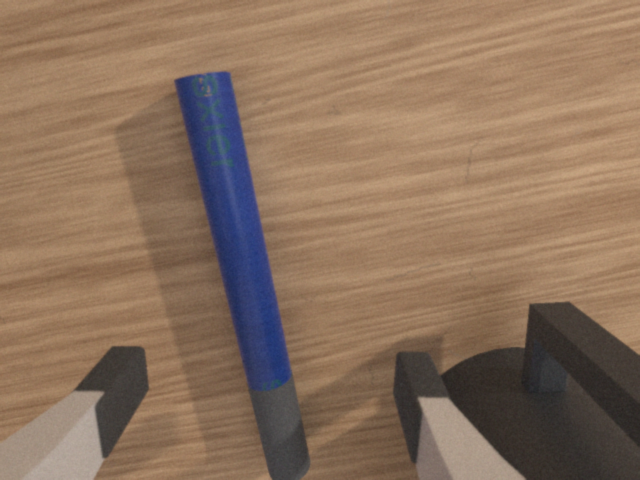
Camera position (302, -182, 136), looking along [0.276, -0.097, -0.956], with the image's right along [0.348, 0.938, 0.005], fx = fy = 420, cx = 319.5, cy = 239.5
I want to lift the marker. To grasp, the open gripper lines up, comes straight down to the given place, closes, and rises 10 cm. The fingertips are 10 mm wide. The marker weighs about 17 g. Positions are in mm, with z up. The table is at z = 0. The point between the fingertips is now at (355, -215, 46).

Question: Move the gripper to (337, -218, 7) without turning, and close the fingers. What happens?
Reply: It's held firmly, and lifts cleanly.
